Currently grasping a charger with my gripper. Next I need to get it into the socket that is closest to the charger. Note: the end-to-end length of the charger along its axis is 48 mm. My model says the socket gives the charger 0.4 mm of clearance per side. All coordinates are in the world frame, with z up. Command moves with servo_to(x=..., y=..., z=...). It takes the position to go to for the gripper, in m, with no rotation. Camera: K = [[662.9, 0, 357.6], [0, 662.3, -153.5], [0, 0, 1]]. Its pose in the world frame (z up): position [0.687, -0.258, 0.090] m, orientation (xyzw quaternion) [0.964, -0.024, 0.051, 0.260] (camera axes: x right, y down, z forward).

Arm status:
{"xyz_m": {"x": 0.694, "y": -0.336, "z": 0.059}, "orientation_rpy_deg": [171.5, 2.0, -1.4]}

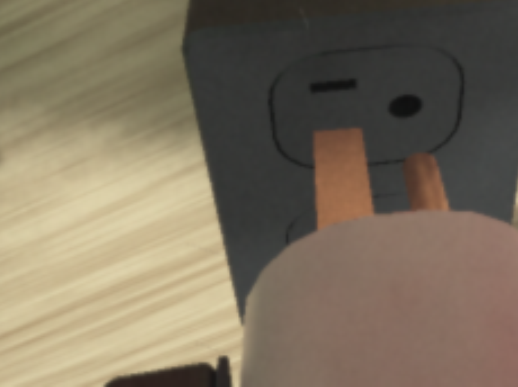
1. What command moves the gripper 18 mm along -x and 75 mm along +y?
servo_to(x=0.676, y=-0.261, z=0.059)
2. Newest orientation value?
[171.5, 2.0, -1.4]
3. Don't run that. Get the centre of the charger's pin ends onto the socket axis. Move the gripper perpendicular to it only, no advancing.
servo_to(x=0.694, y=-0.340, z=0.059)
